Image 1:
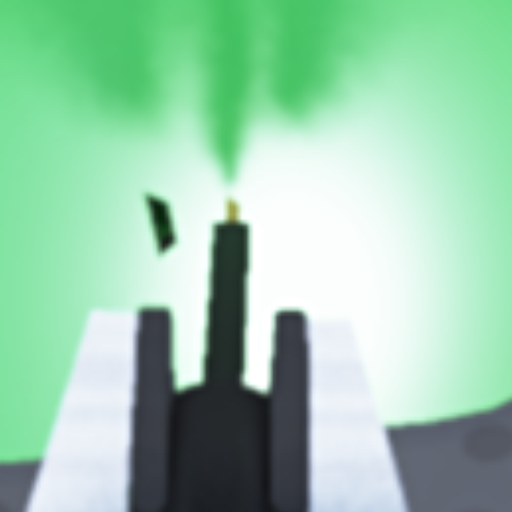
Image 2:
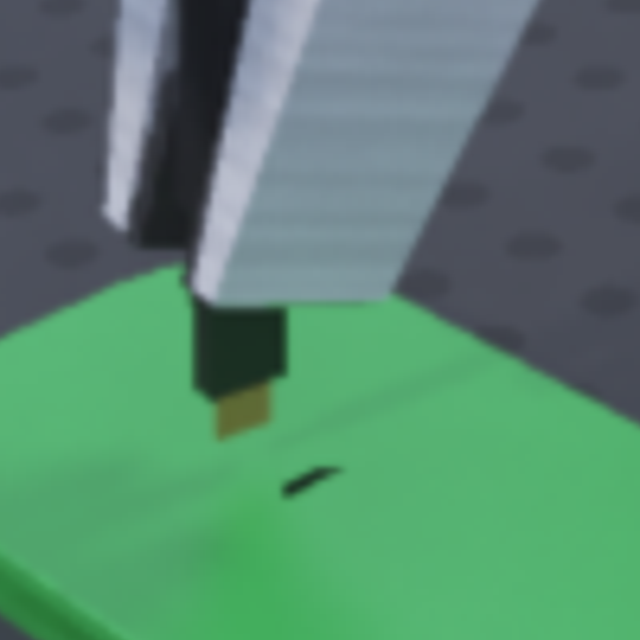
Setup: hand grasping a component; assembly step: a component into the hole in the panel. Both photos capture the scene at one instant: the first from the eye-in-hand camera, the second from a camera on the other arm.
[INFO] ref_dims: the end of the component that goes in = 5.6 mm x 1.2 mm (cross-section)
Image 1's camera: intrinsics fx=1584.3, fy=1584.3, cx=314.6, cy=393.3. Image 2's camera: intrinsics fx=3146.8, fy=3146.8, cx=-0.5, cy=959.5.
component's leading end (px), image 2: [241, 429]
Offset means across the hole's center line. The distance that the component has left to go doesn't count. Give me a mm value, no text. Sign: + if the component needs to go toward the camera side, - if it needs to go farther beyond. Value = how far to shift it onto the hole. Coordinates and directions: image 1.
-3.2
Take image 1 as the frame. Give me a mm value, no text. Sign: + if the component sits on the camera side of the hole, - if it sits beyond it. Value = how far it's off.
3.2
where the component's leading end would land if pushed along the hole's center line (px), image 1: [233, 194]
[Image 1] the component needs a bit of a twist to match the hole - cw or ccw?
ccw
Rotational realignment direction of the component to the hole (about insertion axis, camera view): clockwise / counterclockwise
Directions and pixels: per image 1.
counterclockwise
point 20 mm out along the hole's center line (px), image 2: [302, 269]
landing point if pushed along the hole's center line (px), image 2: [242, 461]
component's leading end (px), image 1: [233, 220]
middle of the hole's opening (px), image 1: [162, 223]
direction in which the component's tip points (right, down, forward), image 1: [0.00, -0.71, 0.71]
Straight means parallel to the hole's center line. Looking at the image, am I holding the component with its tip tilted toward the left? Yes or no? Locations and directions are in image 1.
No
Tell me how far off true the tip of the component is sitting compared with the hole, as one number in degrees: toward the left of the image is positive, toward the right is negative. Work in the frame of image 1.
-2°
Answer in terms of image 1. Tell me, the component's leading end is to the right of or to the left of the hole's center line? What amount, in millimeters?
5.5 mm right
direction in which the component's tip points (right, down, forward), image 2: [0.07, 0.73, 0.68]
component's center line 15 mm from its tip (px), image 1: [225, 354]
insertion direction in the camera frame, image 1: [-0.03, -0.70, 0.71]
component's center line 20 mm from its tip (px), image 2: [237, 219]
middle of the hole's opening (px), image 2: [308, 480]
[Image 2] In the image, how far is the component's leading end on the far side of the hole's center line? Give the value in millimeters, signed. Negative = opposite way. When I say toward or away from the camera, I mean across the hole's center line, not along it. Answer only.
3.3
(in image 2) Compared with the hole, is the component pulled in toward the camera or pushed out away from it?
Pushed out
